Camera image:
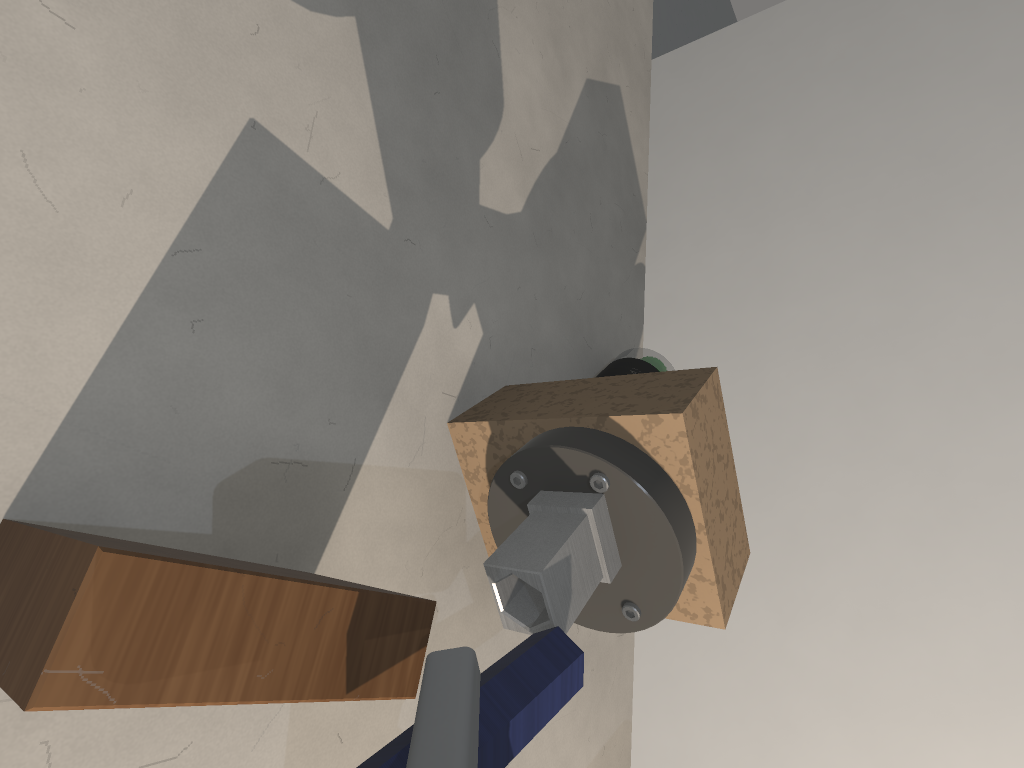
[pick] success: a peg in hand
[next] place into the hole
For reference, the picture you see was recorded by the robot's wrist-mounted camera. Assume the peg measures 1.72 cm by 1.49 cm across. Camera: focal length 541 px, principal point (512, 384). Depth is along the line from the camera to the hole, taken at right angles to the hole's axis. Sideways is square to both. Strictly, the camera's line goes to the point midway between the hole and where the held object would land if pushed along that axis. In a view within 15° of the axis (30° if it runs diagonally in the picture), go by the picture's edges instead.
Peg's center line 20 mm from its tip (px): (514, 697)
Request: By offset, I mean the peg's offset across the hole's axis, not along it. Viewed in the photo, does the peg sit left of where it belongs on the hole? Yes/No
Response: No
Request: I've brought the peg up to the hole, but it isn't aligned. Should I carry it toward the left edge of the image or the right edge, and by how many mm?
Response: The left edge, 16 mm
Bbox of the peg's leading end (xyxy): [538, 629, 582, 684]
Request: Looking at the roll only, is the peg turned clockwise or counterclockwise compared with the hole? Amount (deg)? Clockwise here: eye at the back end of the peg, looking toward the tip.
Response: 6° clockwise
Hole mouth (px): (520, 603)
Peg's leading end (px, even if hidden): (559, 657)
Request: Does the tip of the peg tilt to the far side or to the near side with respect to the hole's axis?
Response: Far side
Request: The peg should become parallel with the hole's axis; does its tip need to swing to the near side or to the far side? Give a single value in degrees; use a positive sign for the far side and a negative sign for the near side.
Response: -14
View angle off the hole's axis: 53°
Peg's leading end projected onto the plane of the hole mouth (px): (567, 645)
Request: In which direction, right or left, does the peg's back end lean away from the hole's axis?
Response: Left
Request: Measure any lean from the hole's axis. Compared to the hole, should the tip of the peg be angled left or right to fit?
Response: Left.
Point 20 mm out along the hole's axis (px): (477, 657)
